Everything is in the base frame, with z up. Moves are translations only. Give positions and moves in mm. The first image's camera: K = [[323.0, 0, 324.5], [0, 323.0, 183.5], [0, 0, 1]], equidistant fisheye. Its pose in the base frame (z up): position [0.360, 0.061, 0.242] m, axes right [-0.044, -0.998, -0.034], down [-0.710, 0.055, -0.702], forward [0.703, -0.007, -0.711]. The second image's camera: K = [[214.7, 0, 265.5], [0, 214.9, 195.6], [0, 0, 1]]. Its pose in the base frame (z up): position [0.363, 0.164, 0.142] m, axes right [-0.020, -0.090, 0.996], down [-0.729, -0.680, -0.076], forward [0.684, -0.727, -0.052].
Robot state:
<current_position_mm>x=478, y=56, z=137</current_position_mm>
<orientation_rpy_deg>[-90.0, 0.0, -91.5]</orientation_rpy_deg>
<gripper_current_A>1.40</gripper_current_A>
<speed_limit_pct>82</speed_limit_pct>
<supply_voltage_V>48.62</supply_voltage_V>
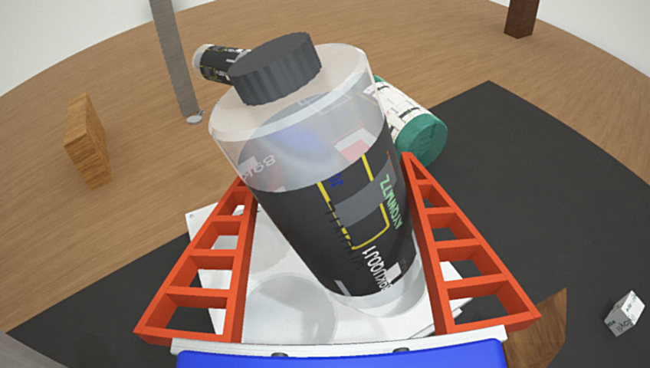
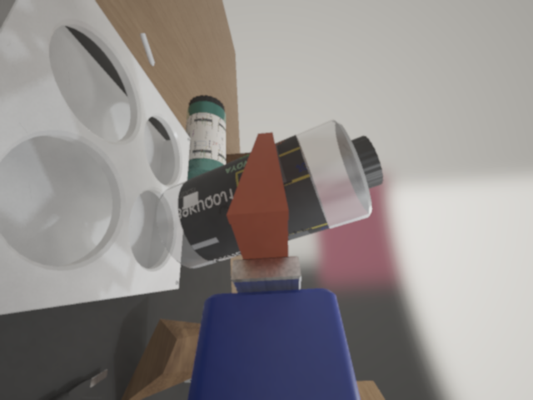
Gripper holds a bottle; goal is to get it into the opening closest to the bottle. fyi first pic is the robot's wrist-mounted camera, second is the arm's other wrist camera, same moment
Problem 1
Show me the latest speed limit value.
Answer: 82%
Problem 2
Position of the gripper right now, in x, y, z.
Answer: x=478, y=56, z=137
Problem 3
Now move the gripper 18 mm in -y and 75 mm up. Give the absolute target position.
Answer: x=478, y=38, z=212
